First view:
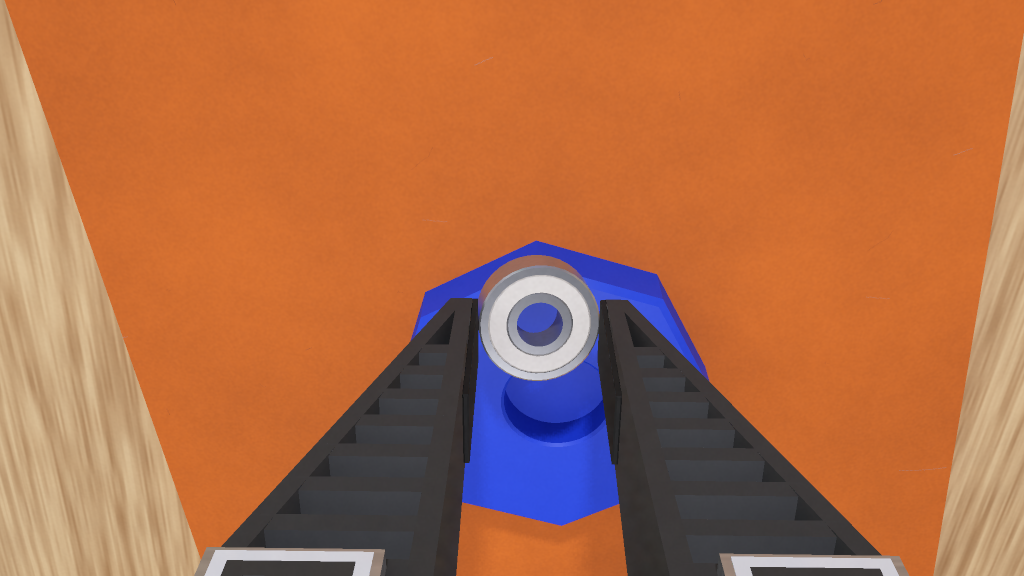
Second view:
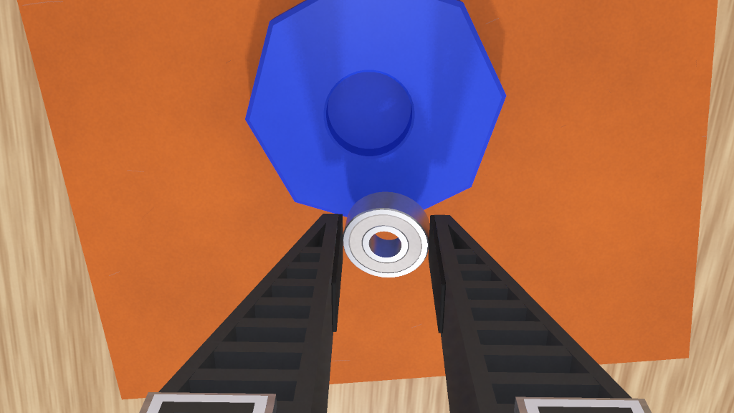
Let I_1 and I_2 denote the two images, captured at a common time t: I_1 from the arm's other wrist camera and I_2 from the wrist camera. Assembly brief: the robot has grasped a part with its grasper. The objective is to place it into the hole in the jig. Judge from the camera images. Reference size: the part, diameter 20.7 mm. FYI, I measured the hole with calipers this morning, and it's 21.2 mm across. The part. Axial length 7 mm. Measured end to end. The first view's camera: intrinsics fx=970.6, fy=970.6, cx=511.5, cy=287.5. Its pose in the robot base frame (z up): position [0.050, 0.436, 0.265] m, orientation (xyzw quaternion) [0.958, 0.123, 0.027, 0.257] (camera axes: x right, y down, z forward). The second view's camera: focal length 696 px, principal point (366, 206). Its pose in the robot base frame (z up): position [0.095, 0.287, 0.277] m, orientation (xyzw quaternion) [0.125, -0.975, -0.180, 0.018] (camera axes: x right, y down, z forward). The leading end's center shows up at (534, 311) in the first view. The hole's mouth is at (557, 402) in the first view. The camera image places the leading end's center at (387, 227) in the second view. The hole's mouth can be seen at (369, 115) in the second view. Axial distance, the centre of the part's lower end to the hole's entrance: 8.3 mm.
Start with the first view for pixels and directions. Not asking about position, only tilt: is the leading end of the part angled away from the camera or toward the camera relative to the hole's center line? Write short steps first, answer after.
If it were straight, the part would be seen about 31° from end-on
It's seen about 19° from end-on
Its rear end leans 31 - 19 = 12° toward the camera, so its leading end points away from the camera
=> Away

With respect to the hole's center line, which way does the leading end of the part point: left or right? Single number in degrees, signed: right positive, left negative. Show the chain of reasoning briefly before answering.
Leading end at (534, 311)
10 mm back along its center line: (541, 330)
If it were straight, that would be at (535, 342)
The difference has a component of 6.9 px right
At about 5.98 px/mm, that's 6.9 / 5.98 = 1.2 mm
Its rear end leans asin(1.2 / 10) = 7° that way, so its leading end points left
=> -7

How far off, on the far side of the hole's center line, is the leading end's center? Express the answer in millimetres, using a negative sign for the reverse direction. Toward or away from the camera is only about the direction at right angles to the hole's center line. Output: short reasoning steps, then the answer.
The first view: leading end at (534, 311), hole at (557, 402)
The second view: leading end at (387, 227), hole at (369, 115)
Let g be the gap along the axis, d the offset away from the first view's camera, and s the offset to the right in the first view
s ≈ -3.6 mm
In the first view it looks -16.1 mm out along the axis: 0.6 g + 0.8 d + 0.01 s = -16.1
In the second view it looks 27.1 mm out along the axis: 0.23 g - 0.97 d + 0.07 s = 27.1
Solving: g = 8.2 mm, d = -26.2 mm
=> -26.2

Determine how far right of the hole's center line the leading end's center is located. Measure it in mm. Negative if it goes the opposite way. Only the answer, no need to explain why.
-3.6
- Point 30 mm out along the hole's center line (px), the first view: (562, 508)
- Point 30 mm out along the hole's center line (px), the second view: (367, 149)
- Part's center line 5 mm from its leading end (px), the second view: (386, 239)
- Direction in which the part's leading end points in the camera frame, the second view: [0.12, -0.56, 0.82]
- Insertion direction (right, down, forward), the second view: [0.01, -0.36, 0.93]
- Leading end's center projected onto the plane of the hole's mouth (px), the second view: (387, 214)
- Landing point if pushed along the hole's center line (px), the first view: (534, 288)

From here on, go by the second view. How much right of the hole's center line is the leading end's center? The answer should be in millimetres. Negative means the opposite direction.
4.2

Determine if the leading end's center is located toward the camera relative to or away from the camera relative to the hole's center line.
Away

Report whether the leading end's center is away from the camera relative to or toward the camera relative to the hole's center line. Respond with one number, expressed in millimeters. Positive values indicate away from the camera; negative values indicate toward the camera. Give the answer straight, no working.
26.2
